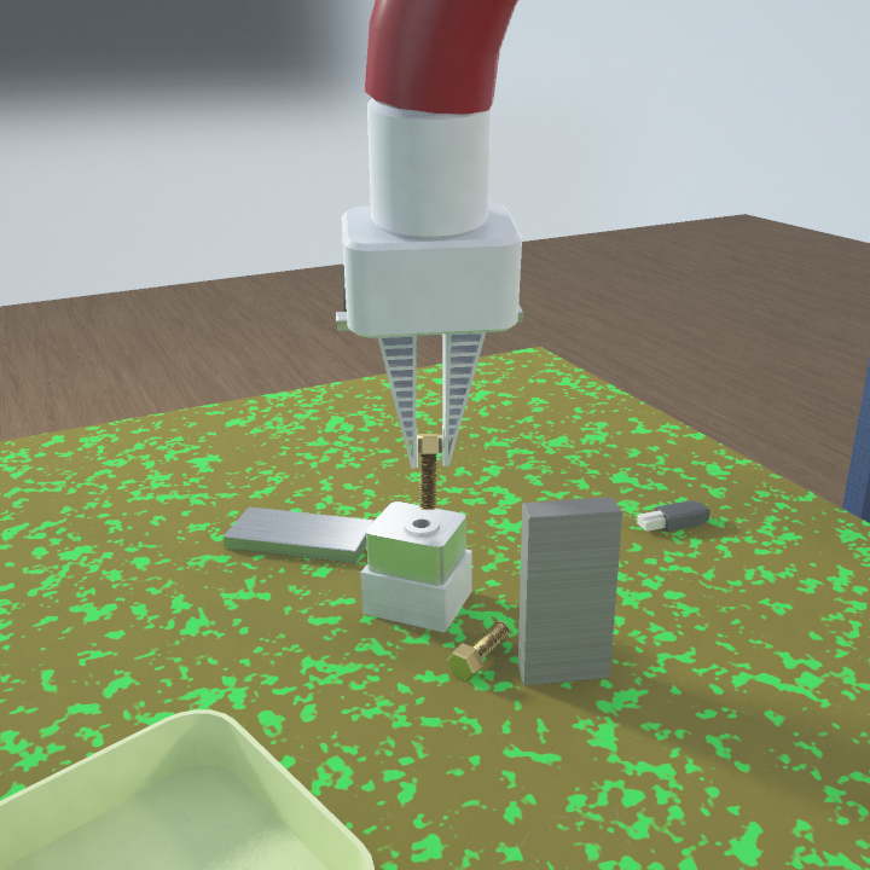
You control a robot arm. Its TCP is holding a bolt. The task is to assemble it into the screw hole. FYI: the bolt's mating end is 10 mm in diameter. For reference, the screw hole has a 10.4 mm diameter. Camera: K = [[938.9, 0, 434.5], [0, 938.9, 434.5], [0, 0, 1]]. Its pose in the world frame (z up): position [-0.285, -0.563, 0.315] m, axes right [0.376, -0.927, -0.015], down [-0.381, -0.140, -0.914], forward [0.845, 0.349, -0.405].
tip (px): (428, 508)
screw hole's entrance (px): (421, 523)
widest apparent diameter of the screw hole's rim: 18 px
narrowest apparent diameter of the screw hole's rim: 9 px
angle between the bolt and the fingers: 25.7 deg
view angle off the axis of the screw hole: 60.7 deg
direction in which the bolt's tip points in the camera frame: [-0.01, 0.99, 0.12]
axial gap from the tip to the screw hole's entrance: 9.5 mm
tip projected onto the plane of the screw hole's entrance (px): (428, 523)
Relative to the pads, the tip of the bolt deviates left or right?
left
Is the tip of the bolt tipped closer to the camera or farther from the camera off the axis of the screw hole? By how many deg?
17.2 deg closer
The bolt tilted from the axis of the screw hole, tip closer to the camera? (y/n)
yes
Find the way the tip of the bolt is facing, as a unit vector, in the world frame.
[-0.29, -0.08, -0.95]
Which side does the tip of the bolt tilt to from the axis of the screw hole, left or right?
left
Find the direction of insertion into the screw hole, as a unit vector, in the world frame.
[0.00, 0.00, -1.00]
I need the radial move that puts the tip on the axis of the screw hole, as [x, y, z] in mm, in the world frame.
[-1.4, 3.6, 0.0]
